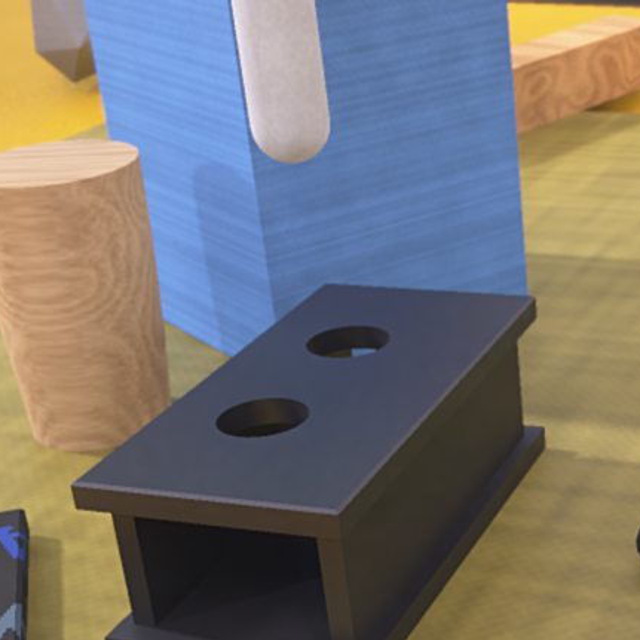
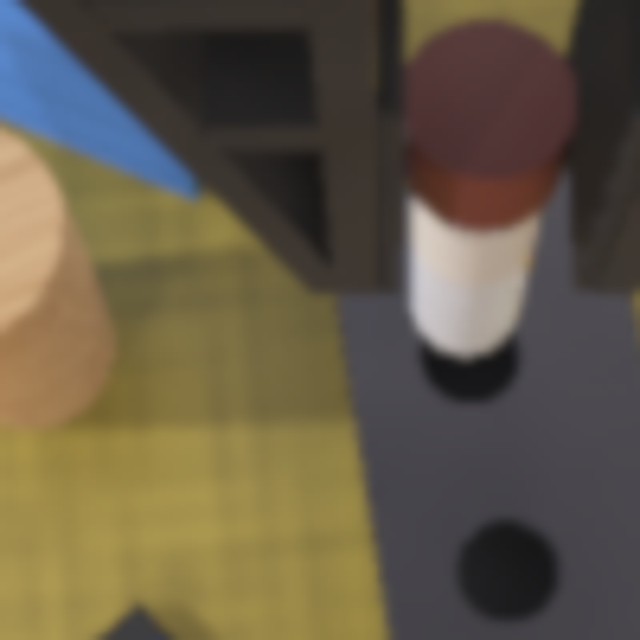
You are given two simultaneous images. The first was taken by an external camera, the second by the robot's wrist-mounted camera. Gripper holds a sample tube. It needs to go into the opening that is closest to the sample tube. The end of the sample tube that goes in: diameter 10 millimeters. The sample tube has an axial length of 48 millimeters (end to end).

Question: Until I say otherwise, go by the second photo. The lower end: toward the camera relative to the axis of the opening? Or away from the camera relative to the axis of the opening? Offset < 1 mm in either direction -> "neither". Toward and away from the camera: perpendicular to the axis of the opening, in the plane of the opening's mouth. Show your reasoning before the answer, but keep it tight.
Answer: The second photo: lower end at (464, 316), opening at (470, 355)
The first photo: lower end at (295, 161), opening at (348, 341)
Let g be the gap along the axis, d the offset away from the second photo's camera, and s the offset to the right in the second photo
s ≈ -1.3 mm
In the second photo it looks 3.6 mm out along the axis: 0.28 g + 0.96 d + 0.01 s = 3.6
In the first photo it looks 23.6 mm out along the axis: 0.93 g + 0.26 d - 0.26 s = 23.6
Solving: g = 26.1 mm, d = -3.8 mm
Answer: toward
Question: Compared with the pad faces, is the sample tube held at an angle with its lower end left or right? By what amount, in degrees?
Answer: right, 1 degree
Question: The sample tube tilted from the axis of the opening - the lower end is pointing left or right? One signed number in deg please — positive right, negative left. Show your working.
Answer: Lower end at (464, 316)
30 mm back along its center line: (477, 198)
If it were straight, that would be at (480, 198)
The difference has a component of 3.0 px left
At about 12.88 px/mm, that's 3.0 / 12.88 = 0.2 mm
Its top leans asin(0.2 / 30) = 0° that way
Answer: 0
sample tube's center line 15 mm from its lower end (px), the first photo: (278, 42)
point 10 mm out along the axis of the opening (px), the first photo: (339, 272)
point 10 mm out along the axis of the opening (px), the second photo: (474, 329)
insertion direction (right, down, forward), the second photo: [0.01, 0.38, 0.92]
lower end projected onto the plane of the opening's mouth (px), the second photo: (454, 387)
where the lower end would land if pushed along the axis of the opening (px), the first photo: (321, 349)
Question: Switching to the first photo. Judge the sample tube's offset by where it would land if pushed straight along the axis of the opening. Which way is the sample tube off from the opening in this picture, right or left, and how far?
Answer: Left, 3.8 mm
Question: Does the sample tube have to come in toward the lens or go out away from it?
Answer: out
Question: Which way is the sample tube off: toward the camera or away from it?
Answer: Toward the camera, 1.9 mm.
